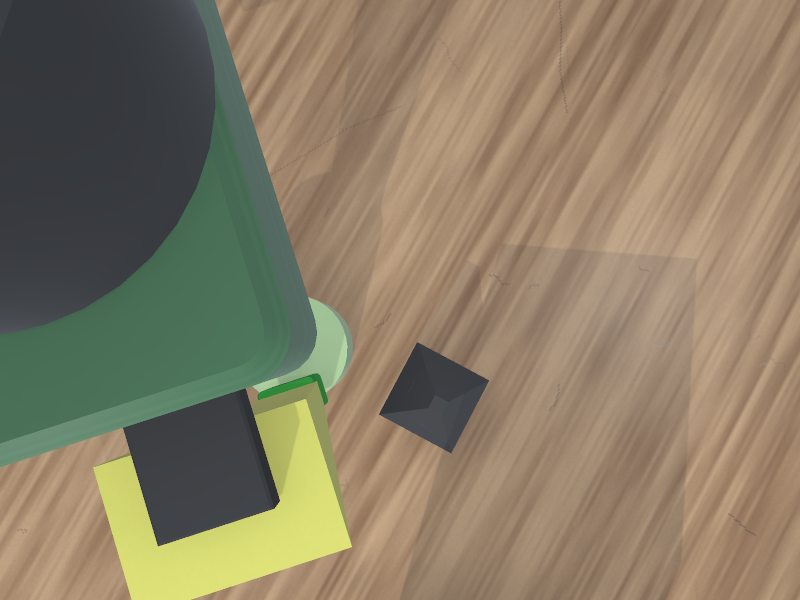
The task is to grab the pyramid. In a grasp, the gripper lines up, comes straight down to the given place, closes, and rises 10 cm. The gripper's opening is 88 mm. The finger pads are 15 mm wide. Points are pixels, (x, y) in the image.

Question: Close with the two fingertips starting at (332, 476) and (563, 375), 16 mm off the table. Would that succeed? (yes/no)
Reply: no
